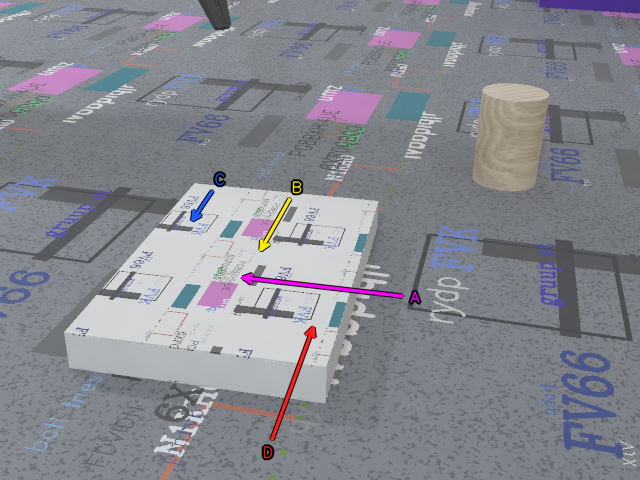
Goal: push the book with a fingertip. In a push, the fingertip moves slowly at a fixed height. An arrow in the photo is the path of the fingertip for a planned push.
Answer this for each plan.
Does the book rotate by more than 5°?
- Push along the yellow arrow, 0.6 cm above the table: No
